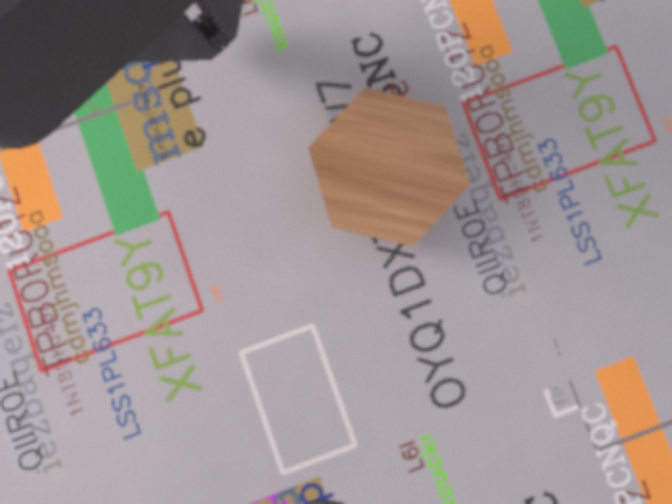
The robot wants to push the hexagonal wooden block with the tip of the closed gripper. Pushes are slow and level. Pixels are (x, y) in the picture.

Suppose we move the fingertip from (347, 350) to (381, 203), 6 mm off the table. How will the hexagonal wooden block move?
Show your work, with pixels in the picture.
In the picture, it goes mostly up.
The center of mass is at (388, 167).
The push's line passes through the center of mass.
Pushing up, through the center of mass, slides it with almost no turn.
Answer: It slides along with almost no turn.
